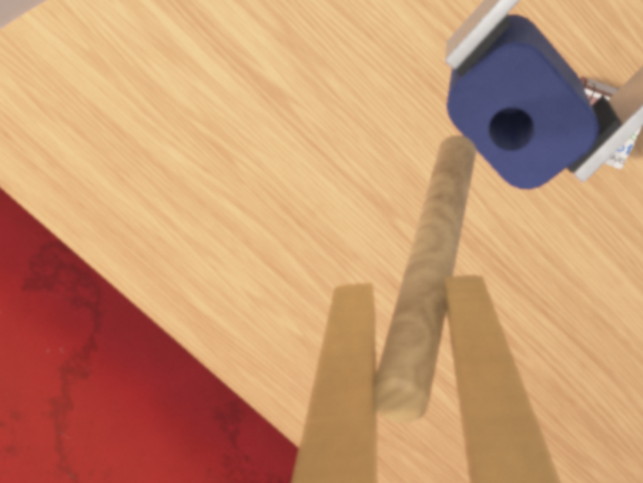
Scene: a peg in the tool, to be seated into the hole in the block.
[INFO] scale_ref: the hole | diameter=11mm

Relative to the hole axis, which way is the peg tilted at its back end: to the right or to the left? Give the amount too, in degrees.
5° left
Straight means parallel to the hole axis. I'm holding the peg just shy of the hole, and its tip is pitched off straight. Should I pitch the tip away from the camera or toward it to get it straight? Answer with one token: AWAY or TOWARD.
AWAY
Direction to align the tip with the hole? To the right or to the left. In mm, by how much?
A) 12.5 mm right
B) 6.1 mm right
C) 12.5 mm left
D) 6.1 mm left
A
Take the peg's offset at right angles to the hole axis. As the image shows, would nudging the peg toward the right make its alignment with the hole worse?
No
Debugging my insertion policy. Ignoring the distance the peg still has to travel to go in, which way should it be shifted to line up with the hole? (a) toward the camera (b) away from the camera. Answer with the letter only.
a
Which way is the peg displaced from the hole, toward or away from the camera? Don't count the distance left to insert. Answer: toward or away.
away
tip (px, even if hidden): (457, 150)
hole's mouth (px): (511, 129)
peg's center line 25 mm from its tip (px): (444, 207)
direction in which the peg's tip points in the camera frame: [0.15, -0.47, 0.87]
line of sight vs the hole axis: 18°
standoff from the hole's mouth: 9.9 mm
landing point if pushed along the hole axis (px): (458, 136)
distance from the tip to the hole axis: 12.7 mm
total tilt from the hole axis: 10°
